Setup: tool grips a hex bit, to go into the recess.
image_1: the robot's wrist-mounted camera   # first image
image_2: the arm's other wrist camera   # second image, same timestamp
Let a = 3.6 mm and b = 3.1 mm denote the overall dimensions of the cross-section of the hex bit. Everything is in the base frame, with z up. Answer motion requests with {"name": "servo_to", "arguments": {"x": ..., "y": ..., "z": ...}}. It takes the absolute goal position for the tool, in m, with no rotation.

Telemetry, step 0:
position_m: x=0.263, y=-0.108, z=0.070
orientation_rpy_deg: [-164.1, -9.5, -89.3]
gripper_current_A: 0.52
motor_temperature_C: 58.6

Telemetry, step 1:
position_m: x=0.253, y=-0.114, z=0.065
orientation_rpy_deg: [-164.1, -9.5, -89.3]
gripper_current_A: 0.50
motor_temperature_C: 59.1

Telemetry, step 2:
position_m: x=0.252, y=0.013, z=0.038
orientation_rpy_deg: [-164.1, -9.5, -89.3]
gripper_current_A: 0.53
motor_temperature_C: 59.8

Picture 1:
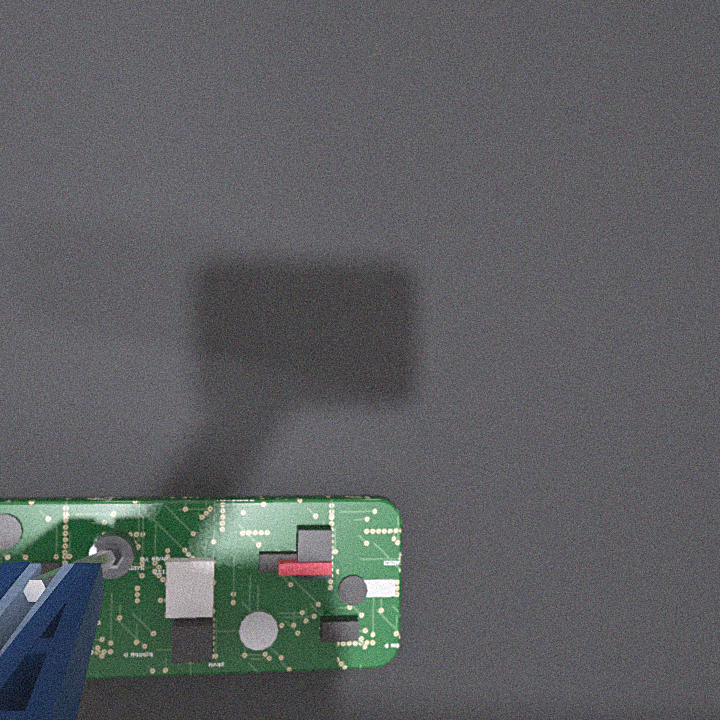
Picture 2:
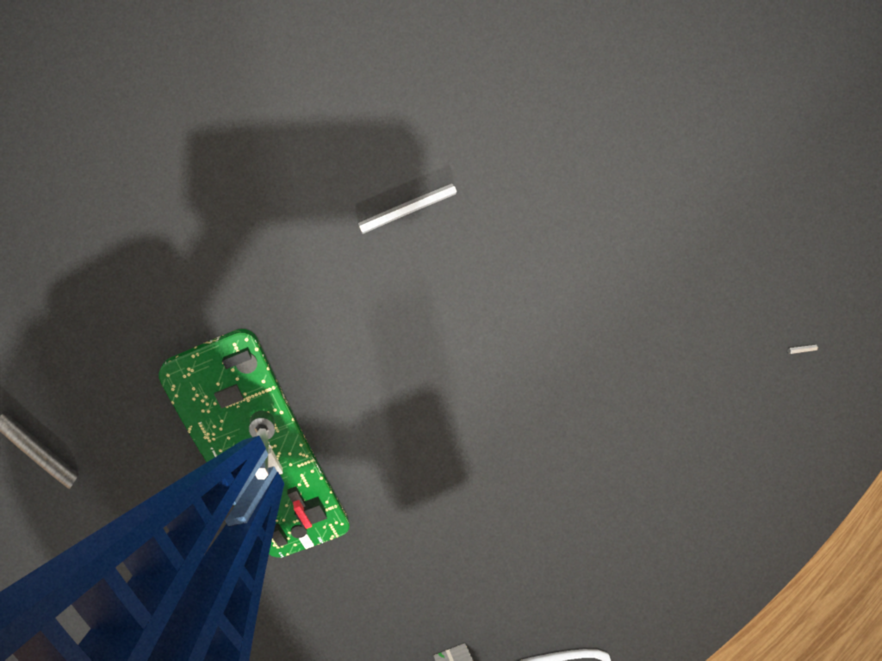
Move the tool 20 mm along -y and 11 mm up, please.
{"name": "servo_to", "arguments": {"x": 0.252, "y": -0.007, "z": 0.049}}

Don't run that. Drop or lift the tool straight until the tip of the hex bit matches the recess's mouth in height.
{"name": "servo_to", "arguments": {"x": 0.252, "y": 0.013, "z": 0.035}}

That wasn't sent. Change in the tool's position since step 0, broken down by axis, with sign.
x=-0.011, y=0.121, z=-0.032
